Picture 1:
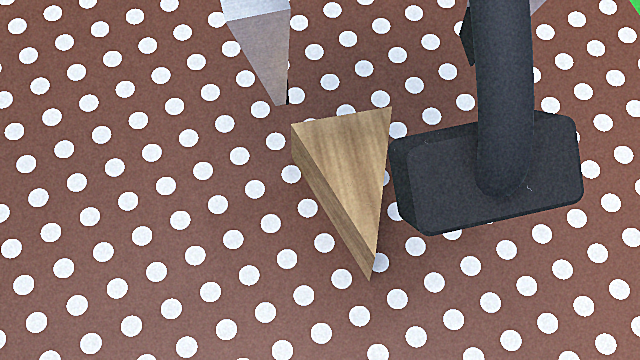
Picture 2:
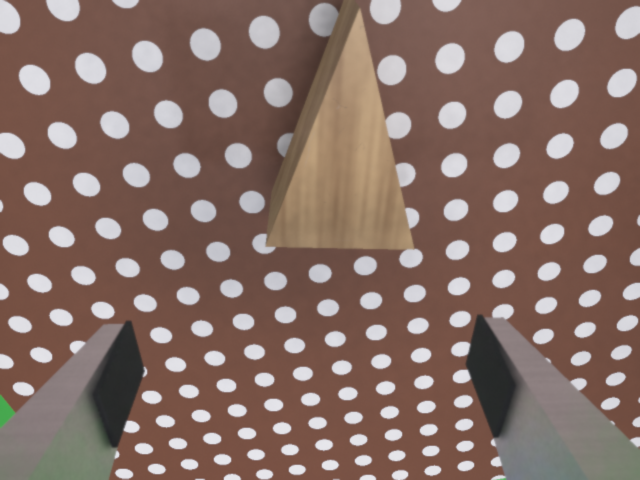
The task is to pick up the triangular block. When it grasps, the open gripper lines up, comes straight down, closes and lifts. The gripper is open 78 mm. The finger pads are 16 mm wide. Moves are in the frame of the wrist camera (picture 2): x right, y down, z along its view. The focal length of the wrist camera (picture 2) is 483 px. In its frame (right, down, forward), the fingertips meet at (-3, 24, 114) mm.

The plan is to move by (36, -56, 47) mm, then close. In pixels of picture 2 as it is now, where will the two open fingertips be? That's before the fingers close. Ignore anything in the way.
(301, 145) and (533, 144)

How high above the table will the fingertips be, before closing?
19 mm

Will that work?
No

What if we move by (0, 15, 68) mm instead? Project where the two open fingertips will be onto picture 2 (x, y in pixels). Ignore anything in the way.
(207, 346) and (414, 342)

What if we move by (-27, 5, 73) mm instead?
(140, 317) and (342, 313)

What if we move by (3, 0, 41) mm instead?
(196, 317) and (440, 313)

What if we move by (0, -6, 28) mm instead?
(174, 304) and (441, 300)

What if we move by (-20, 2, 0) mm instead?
(53, 355) and (386, 348)
